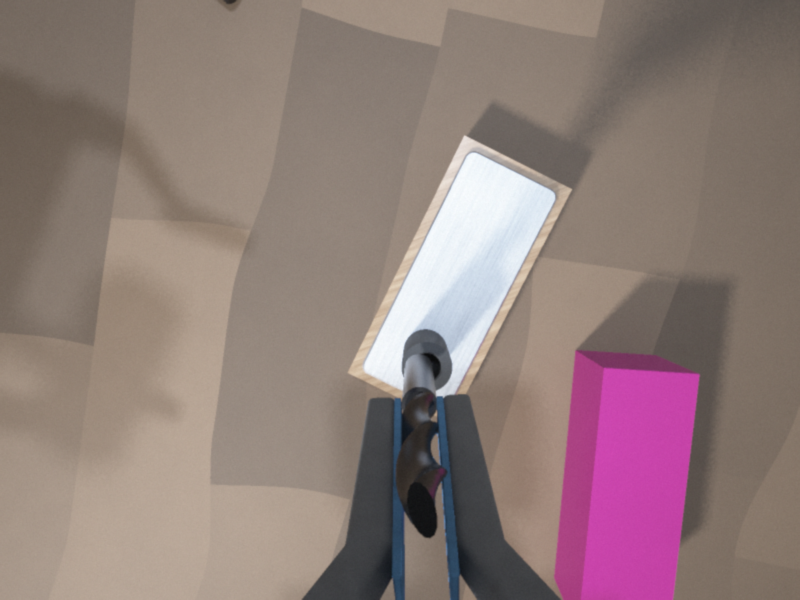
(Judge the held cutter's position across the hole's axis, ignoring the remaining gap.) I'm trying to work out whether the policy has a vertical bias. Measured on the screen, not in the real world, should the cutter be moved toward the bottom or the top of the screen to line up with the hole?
Bottom

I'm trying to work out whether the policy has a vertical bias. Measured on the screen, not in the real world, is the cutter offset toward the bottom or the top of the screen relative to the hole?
Top

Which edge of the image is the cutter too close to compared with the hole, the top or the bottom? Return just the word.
top

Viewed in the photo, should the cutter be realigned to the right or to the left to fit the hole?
Right

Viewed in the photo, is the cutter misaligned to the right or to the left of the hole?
Left

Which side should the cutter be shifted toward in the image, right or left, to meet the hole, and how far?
Right, 2.5 mm
